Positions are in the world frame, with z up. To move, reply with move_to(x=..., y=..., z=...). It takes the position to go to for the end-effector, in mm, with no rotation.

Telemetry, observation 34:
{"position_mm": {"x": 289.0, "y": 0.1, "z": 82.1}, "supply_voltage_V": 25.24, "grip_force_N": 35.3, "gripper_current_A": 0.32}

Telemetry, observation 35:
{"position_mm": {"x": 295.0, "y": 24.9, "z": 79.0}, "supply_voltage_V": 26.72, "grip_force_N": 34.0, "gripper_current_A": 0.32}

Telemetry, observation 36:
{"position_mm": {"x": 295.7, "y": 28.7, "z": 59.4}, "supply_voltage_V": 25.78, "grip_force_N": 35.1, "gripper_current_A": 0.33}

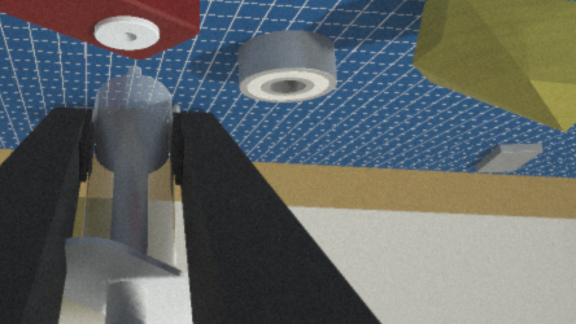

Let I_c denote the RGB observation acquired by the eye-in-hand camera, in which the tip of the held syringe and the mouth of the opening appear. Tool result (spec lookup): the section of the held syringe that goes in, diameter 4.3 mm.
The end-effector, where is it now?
{"x": 295.7, "y": 28.7, "z": 59.4}
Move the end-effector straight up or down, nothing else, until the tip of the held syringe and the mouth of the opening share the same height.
move_to(x=295.7, y=28.7, z=48.8)
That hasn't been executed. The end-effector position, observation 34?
{"x": 289.0, "y": 0.1, "z": 82.1}
